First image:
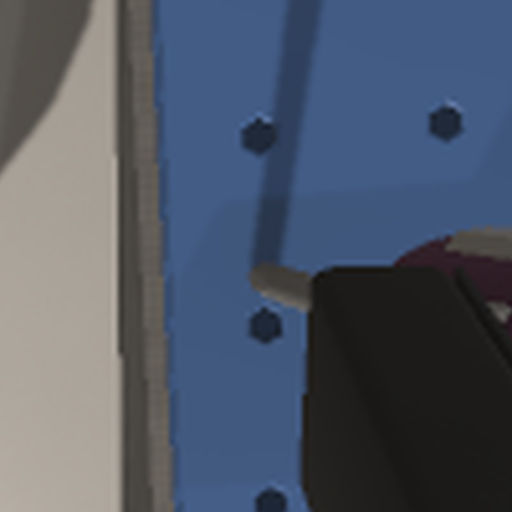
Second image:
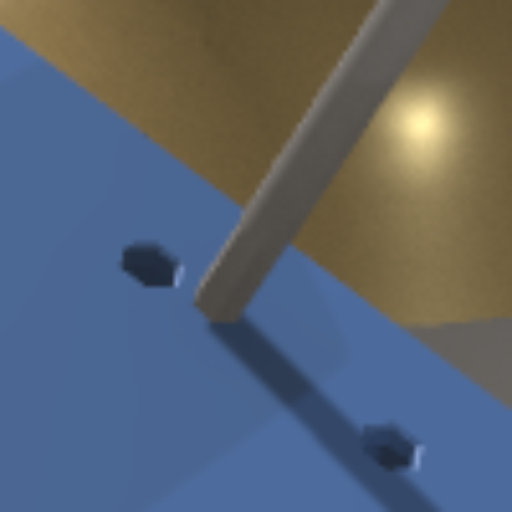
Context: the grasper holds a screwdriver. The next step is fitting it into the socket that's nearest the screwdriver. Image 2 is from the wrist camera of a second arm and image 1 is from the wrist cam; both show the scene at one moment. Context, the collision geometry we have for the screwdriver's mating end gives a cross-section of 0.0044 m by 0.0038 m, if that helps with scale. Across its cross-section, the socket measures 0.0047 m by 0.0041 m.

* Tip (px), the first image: (263, 278)
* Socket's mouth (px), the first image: (266, 324)
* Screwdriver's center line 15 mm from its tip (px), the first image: (288, 286)
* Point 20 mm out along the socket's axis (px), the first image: (301, 367)
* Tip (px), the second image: (216, 306)
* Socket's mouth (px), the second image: (152, 265)
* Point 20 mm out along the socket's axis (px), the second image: (217, 81)
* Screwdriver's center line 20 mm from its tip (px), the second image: (317, 150)
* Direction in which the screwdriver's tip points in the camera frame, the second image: [-0.51, 0.56, 0.66]
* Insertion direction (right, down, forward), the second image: [-0.38, 0.66, 0.64]
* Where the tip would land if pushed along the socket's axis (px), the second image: (214, 310)
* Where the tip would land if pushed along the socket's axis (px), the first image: (262, 277)
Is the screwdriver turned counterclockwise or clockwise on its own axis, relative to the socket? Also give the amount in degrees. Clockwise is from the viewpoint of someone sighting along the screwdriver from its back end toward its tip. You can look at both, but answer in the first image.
Can't tell exactly from this view: somewhere between 27 degrees clockwise and 2 degrees counterclockwise. I'd look again from closer, or from another side.
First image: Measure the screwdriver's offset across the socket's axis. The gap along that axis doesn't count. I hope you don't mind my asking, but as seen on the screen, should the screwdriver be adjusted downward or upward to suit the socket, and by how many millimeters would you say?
Downward, 6.3 mm
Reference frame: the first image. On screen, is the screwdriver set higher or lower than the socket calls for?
higher
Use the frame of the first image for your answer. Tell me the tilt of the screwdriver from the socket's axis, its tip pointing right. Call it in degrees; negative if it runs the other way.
1
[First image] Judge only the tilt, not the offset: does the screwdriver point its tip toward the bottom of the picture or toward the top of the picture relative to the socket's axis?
Down
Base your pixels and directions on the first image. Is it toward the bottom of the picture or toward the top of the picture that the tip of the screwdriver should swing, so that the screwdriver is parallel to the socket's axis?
Up
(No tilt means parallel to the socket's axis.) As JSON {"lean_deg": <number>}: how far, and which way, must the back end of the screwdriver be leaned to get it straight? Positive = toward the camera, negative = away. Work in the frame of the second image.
{"lean_deg": -4}
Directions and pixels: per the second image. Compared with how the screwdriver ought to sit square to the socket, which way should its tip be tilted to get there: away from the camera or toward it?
Toward it
